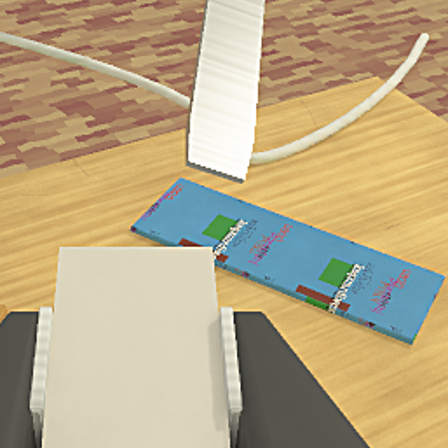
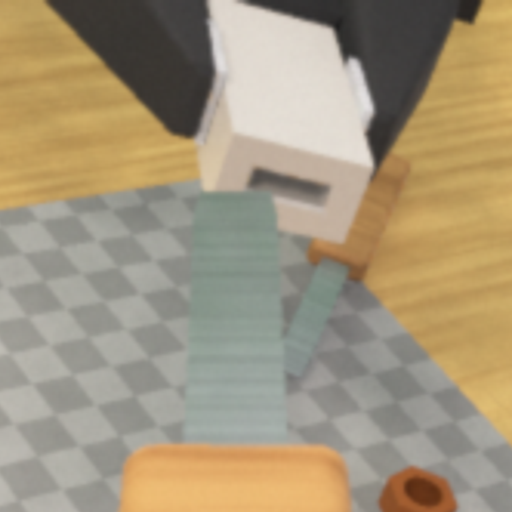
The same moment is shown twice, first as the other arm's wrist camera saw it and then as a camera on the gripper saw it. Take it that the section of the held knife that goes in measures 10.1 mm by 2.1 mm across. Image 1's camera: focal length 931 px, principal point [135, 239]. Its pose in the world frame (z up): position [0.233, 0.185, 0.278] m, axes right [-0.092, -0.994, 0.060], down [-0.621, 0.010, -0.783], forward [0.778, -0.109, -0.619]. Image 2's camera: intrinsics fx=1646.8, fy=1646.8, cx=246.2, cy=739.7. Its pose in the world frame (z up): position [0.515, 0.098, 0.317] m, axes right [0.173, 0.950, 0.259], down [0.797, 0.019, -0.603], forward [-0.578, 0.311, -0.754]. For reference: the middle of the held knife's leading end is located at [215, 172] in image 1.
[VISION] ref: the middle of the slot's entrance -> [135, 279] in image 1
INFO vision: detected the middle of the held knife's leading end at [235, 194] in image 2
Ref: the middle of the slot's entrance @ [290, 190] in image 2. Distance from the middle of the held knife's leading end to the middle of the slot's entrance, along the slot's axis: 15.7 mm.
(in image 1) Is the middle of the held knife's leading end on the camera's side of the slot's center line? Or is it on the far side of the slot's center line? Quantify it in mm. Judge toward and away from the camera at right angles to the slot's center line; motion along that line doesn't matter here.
camera's side, 5.1 mm
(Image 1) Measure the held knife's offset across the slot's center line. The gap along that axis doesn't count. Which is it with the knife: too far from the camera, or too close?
Too close to the camera, 5.1 mm.
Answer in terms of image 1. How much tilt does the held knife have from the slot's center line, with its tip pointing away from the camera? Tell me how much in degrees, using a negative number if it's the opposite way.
5
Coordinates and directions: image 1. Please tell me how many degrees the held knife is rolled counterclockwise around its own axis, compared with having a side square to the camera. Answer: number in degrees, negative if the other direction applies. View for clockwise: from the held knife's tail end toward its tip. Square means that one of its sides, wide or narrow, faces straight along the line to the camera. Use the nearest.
16
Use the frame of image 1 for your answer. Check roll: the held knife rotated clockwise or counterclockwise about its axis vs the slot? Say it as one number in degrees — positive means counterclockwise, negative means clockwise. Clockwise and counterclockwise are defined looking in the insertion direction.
17
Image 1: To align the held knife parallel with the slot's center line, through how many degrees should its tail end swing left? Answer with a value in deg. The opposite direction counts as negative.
8
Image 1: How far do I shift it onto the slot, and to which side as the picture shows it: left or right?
11.8 mm to the left
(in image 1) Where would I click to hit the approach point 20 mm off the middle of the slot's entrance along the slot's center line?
[135, 185]
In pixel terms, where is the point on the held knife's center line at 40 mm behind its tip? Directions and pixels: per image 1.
[233, 12]
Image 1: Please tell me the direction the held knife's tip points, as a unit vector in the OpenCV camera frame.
[-0.14, 0.73, -0.67]
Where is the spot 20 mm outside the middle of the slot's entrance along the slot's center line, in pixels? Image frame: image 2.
[309, 273]
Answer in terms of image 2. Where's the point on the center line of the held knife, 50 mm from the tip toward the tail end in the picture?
[235, 396]
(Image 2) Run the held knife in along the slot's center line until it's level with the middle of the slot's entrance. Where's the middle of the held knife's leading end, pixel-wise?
[223, 130]
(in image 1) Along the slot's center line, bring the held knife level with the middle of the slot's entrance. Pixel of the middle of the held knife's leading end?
[222, 247]
